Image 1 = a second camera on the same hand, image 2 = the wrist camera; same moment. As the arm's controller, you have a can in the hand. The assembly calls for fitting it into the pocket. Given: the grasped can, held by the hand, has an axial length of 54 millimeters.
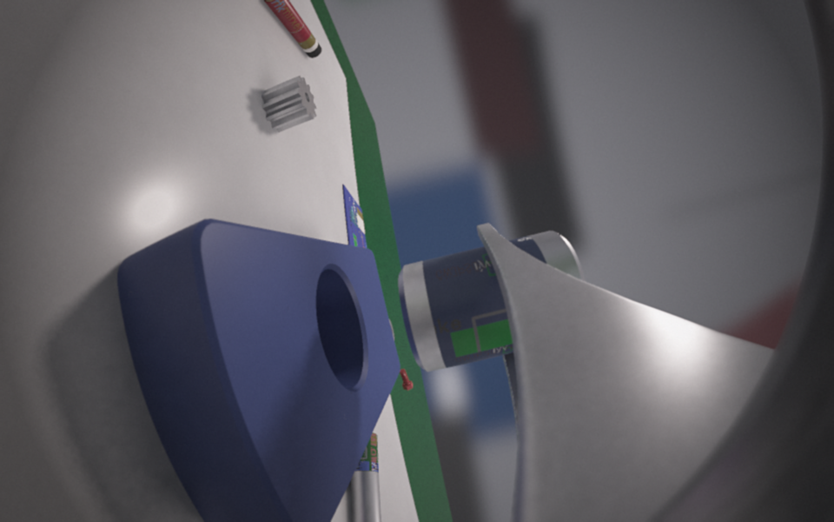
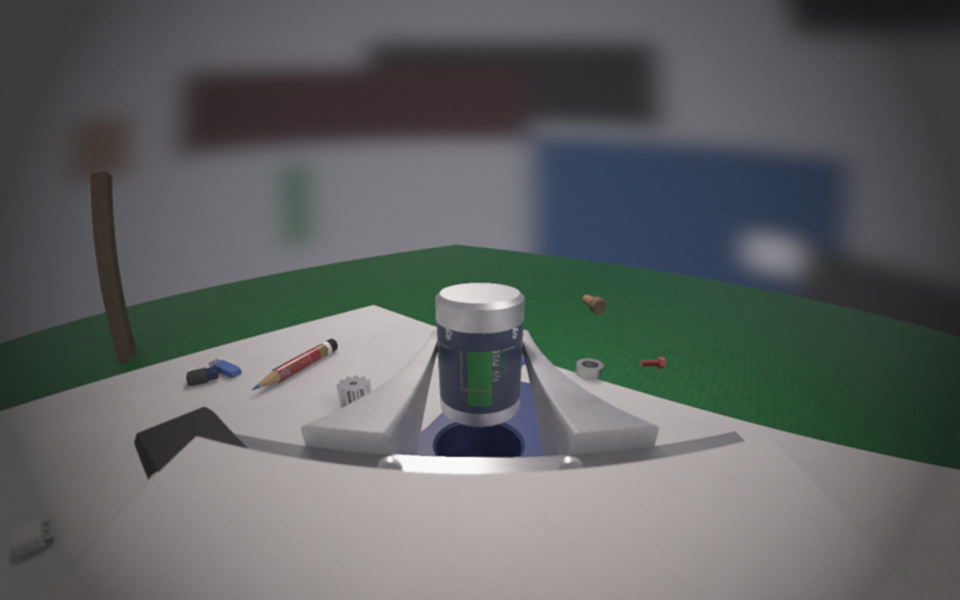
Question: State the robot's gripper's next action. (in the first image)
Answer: It's lined up and straight, so push it straight in.
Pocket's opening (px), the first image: (346, 327)
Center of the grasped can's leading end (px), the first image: (411, 319)
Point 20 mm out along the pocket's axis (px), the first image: (400, 316)
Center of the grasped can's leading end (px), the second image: (479, 407)
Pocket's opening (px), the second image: (478, 443)
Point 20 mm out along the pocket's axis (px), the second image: (478, 410)
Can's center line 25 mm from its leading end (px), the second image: (479, 357)
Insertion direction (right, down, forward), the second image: [0.00, 0.96, 0.27]
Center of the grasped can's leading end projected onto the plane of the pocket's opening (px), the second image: (479, 446)
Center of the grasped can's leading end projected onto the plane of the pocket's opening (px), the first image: (345, 332)
